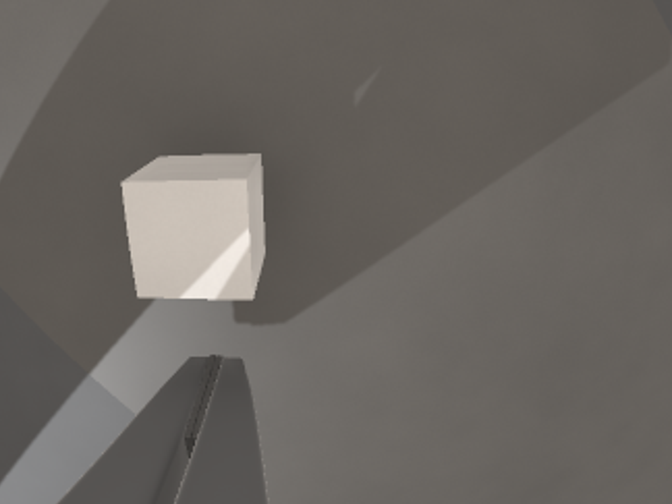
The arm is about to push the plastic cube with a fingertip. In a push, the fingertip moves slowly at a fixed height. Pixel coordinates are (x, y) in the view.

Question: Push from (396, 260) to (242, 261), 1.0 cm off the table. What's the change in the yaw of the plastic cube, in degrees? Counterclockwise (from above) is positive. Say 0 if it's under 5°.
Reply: -33
